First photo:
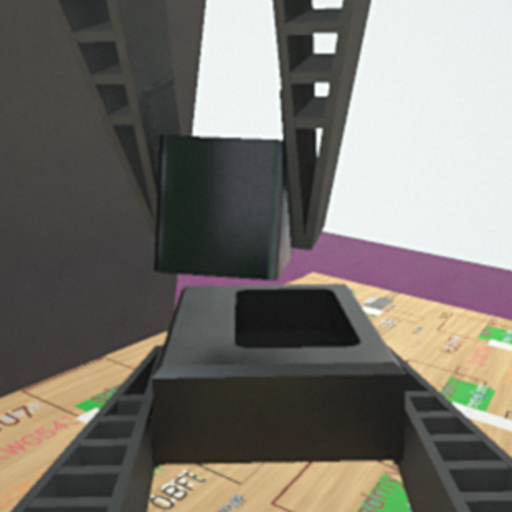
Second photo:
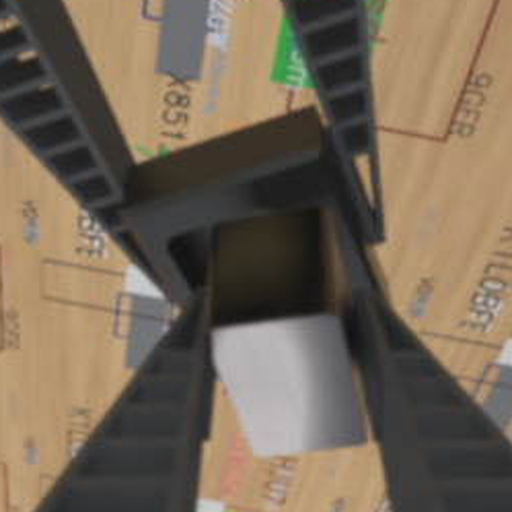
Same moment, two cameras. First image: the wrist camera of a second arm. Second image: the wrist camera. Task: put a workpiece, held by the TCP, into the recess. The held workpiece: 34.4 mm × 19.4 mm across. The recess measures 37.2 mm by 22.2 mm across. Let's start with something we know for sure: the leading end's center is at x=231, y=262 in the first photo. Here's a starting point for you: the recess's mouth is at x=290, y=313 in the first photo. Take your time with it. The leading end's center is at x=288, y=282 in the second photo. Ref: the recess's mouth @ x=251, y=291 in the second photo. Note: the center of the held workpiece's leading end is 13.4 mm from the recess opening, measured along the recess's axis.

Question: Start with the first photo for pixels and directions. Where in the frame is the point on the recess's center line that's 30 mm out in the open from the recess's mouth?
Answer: x=290, y=163
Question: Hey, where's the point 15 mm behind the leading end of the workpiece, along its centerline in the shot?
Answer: x=235, y=177
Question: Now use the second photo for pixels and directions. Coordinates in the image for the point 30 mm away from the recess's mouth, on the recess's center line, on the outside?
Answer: x=253, y=422
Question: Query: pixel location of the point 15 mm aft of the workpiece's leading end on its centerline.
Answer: x=291, y=358
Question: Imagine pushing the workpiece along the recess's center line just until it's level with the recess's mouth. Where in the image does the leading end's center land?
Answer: x=285, y=232
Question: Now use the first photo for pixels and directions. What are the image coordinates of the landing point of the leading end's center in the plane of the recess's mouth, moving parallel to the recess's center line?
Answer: x=232, y=334
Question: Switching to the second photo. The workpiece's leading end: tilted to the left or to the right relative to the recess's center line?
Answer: right
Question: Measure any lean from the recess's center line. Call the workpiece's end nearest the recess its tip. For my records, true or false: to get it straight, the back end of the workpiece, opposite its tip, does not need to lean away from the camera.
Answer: True
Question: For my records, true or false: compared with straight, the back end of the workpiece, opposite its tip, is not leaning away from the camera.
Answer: False
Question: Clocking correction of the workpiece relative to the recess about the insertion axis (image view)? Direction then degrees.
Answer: CCW 9 deg
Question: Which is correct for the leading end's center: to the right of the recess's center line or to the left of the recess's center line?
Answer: right
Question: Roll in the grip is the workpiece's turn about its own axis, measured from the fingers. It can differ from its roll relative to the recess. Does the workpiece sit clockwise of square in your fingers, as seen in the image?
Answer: No
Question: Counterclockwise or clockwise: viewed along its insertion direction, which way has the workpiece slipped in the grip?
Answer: It has slipped counterclockwise in the grip.
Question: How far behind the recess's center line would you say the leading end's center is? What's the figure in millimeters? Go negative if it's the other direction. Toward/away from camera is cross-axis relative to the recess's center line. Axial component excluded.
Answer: -14.7
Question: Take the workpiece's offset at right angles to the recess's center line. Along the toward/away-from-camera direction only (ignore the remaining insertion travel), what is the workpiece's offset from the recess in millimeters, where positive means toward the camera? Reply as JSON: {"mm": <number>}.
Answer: {"mm": 14.7}
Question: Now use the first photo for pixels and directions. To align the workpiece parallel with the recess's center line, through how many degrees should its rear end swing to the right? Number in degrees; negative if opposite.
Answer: -3
